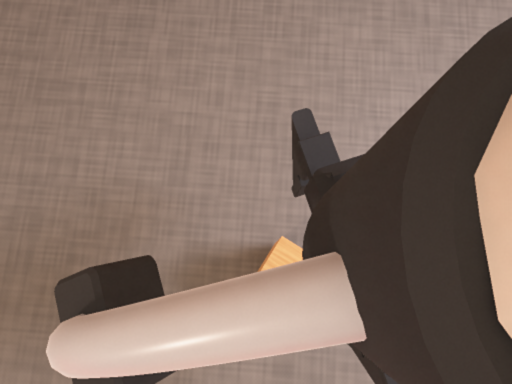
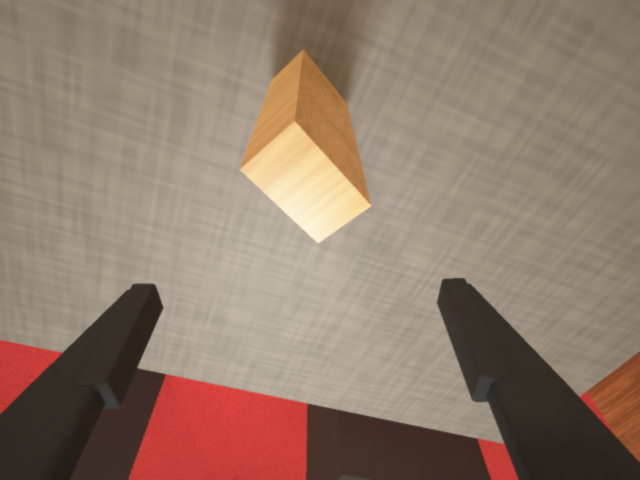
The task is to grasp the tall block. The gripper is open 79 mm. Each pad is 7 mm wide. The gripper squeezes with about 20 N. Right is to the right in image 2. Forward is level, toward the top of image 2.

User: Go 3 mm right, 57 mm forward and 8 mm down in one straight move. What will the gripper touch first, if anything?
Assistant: Nothing
